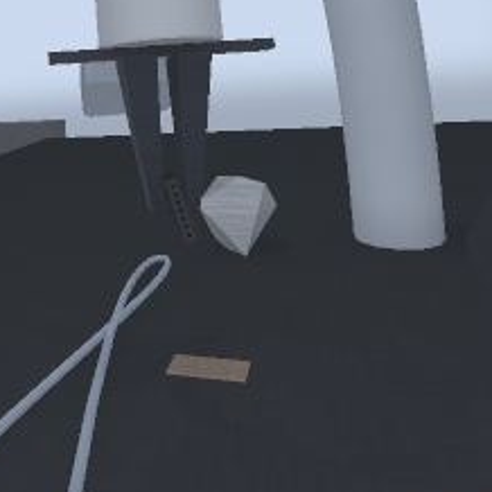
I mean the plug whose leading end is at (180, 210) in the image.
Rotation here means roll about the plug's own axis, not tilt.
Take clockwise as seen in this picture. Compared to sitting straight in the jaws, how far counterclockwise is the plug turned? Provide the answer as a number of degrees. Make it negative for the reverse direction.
14

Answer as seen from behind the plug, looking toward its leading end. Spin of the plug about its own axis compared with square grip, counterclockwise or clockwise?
Clockwise
